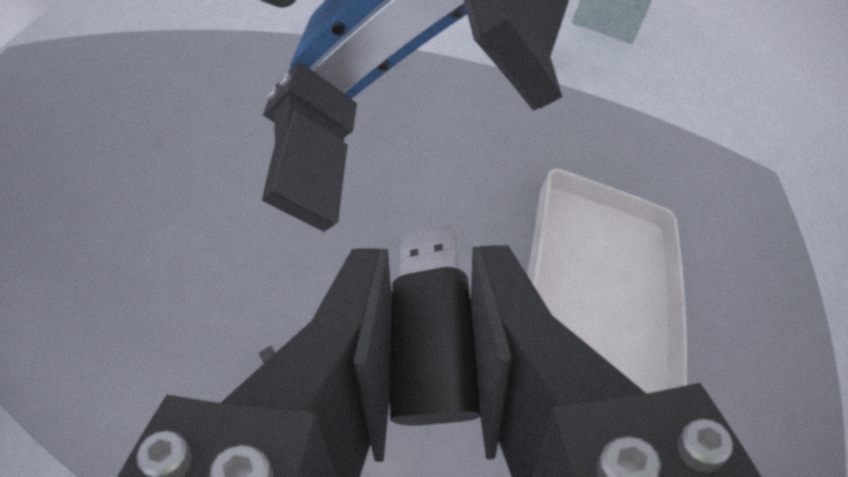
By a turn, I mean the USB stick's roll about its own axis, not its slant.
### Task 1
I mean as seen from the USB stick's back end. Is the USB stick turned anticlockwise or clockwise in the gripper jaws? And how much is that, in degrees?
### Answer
Anticlockwise, 16°
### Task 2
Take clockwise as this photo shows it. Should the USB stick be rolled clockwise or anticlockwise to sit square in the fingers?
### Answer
Clockwise
